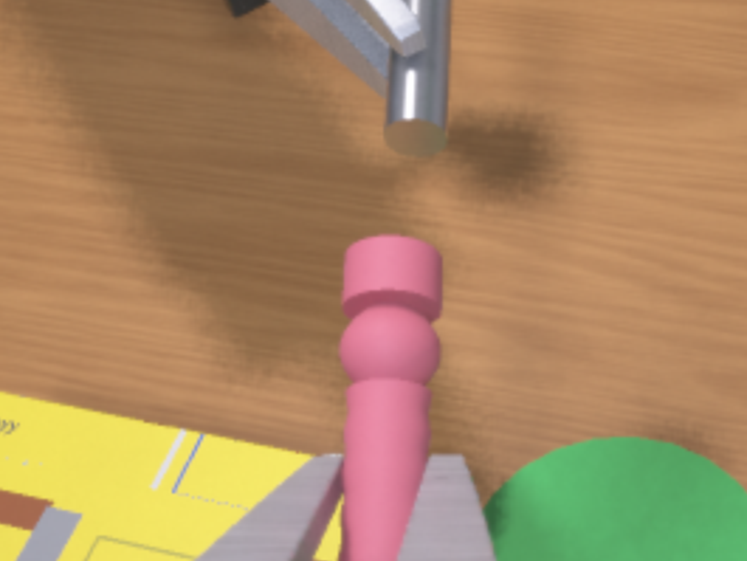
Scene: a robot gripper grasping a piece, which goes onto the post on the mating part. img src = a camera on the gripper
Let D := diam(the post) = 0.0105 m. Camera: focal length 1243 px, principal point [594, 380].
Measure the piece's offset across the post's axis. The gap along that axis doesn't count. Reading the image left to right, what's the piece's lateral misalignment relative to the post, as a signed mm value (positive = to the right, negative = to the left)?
-2 mm

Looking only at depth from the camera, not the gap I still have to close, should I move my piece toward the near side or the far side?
Toward the far side.

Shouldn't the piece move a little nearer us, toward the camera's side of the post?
No

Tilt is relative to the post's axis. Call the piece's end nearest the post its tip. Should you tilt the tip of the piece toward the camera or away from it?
away
